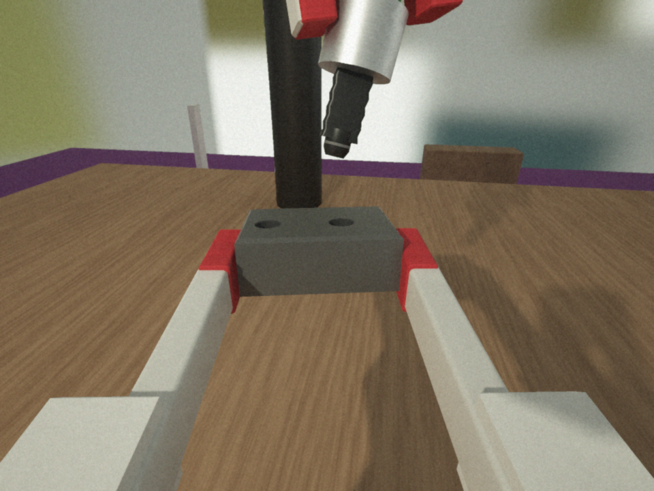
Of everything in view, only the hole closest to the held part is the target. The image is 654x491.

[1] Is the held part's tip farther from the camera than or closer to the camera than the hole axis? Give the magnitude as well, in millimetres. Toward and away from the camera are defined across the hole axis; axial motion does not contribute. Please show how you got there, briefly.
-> Leading end at [334, 156], hole at [341, 222]
Gap along the axis ≈ 24.3 mm
Pushed straight in, it lands at [334, 229]
Its miss has a component of 7.3 px closer to the camera
Scale that way ≈ 0.92 px/mm
Offset = 7.3 / 0.92 = 7.9 mm
So: 7.9 mm closer
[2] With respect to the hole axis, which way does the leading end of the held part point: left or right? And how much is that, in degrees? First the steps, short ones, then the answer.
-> Leading end at [334, 156]
30 mm back along its center line: [358, 54]
If it were straight, that would be at [334, 49]
The difference has a component of 24.5 px right
At about 3.47 px/mm, that's 24.5 / 3.47 = 7.1 mm
Its rear end leans asin(7.1 / 30) = 14° that way, so its leading end points left
So: 14 degrees left
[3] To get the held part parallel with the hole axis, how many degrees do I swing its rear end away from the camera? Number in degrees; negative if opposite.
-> -7
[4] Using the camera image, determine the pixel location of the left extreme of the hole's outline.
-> [328, 222]
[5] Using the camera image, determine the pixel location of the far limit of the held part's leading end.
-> [334, 156]
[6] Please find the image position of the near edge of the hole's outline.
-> [341, 226]
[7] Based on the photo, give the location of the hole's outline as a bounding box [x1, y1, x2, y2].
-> [328, 218, 353, 226]
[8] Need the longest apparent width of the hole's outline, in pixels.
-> 24
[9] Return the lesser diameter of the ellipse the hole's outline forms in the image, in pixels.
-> 8
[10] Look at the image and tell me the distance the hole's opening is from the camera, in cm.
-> 13.0 cm
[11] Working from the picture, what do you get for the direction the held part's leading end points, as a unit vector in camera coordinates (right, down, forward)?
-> [-0.23, 0.94, 0.26]
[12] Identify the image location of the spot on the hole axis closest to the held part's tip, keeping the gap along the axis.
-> [341, 153]
